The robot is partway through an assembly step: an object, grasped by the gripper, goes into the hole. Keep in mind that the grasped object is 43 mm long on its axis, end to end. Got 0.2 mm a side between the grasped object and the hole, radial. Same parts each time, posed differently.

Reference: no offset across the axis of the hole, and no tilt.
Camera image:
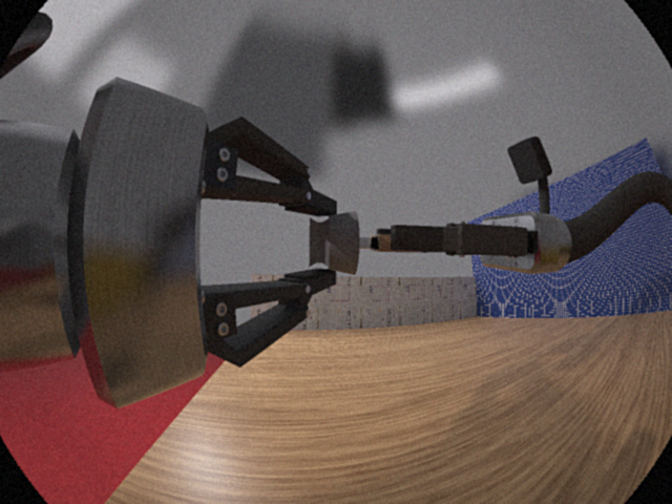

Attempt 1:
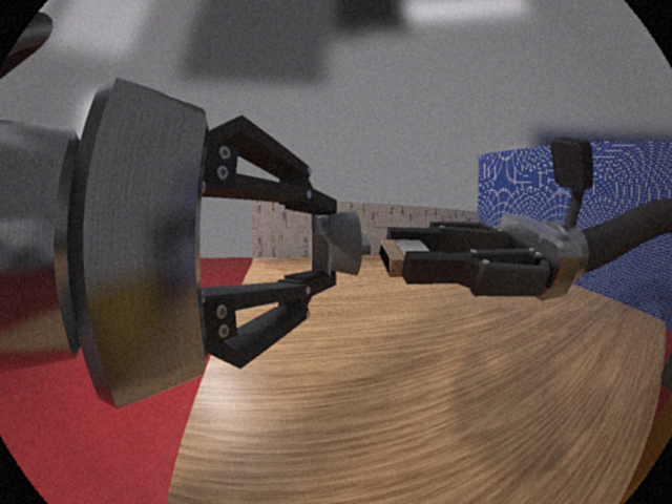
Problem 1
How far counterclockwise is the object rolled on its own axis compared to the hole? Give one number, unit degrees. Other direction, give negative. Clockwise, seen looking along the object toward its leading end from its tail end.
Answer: -2.7

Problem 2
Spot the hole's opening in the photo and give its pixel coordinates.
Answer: (384, 257)

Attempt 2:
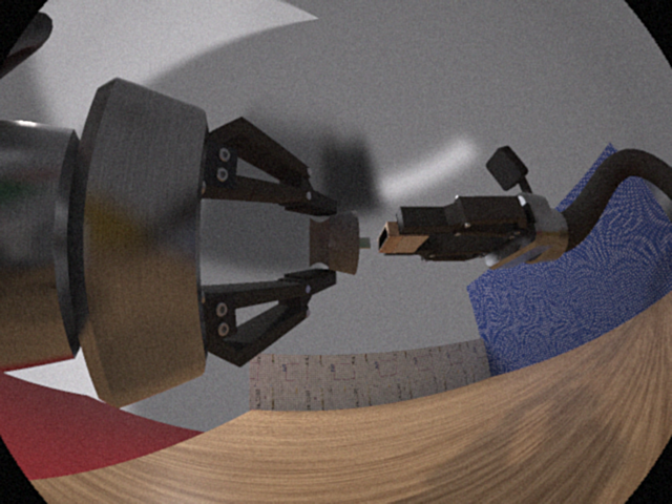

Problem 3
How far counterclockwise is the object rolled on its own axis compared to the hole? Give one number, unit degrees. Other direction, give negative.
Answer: -23.3

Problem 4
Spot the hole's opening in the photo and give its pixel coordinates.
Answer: (382, 238)

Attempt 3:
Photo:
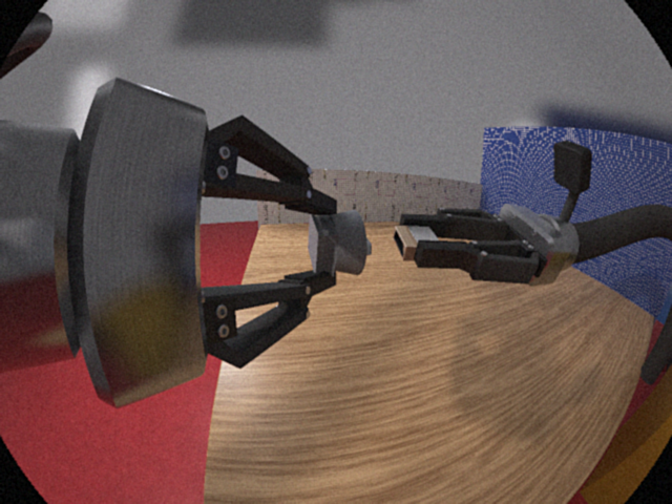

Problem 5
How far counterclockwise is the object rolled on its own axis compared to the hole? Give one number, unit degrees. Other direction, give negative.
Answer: 4.1

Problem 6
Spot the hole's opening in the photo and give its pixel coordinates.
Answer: (398, 242)

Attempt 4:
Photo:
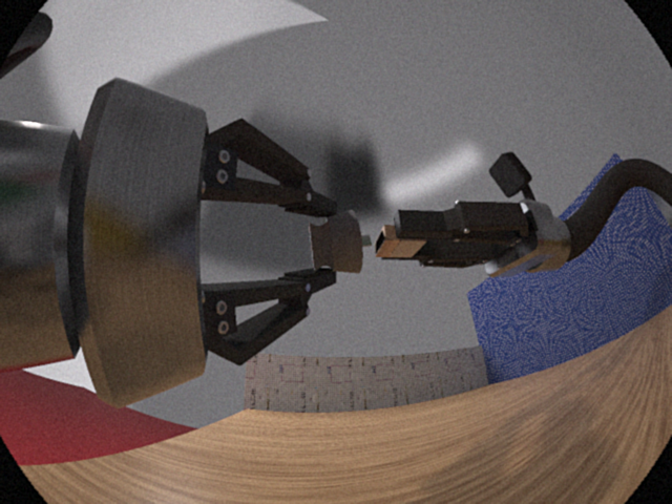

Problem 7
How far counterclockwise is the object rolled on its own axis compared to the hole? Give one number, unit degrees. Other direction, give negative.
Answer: -23.6

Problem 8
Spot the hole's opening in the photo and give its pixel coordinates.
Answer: (379, 241)

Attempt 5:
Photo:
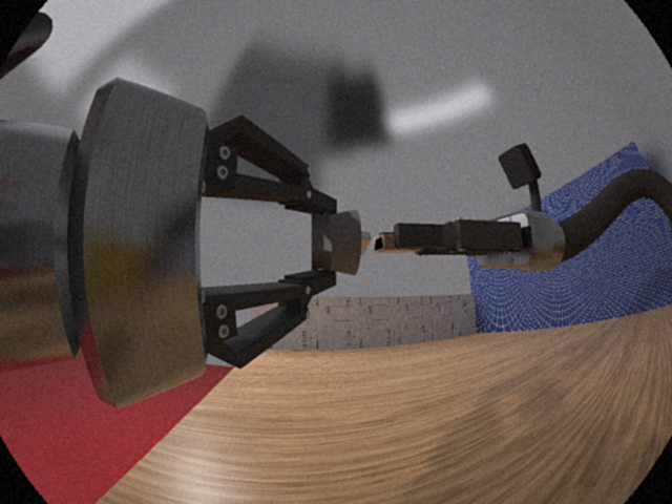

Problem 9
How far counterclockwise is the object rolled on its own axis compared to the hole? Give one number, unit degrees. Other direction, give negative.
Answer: 20.5

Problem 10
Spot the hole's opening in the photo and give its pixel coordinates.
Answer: (378, 243)

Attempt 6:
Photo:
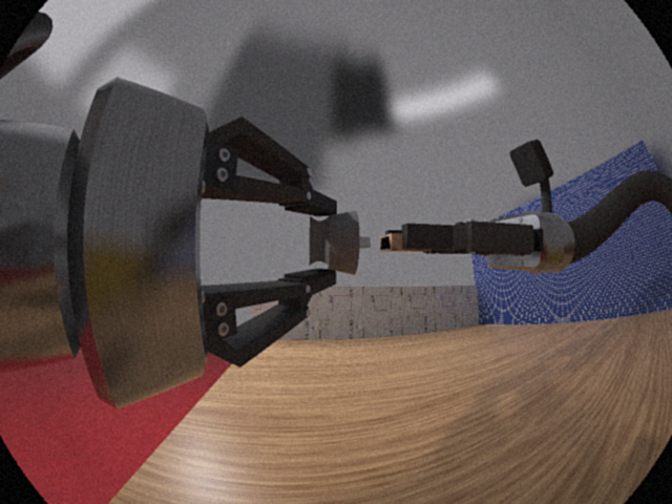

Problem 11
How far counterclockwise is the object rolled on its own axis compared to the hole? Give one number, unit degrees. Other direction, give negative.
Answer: 0.0

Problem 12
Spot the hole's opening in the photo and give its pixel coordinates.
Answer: (385, 243)

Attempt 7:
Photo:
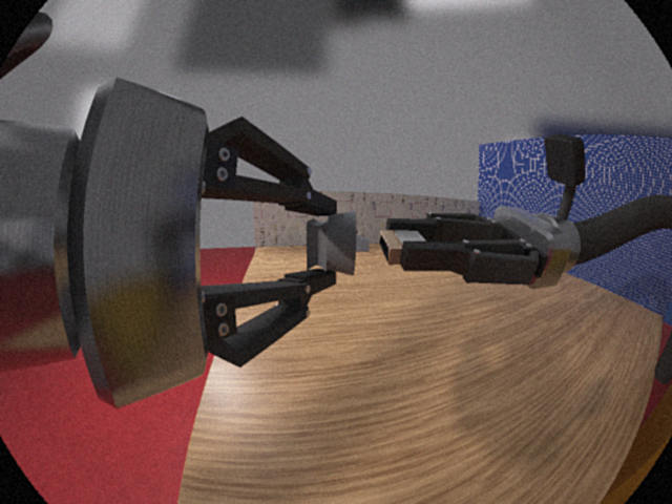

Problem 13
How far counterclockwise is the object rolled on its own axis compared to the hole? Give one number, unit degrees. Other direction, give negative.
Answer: 15.9

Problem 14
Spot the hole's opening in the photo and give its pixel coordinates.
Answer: (383, 246)
